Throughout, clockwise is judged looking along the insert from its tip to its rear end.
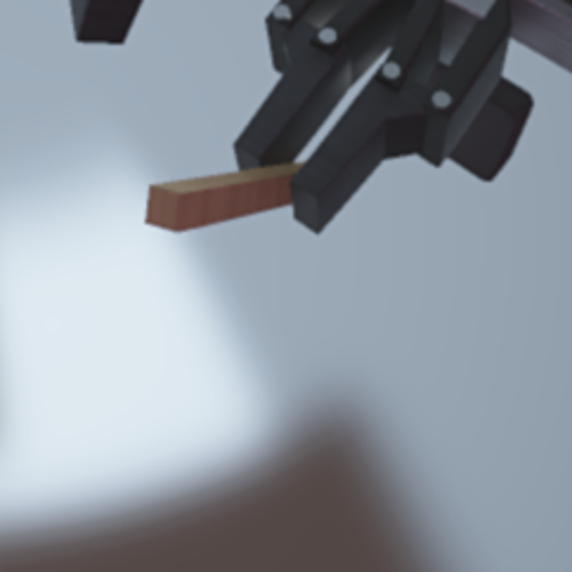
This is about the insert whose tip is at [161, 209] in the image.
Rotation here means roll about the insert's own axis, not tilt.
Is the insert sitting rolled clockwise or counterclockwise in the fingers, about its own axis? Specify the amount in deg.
18.6 degrees counterclockwise
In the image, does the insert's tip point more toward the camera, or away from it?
Toward
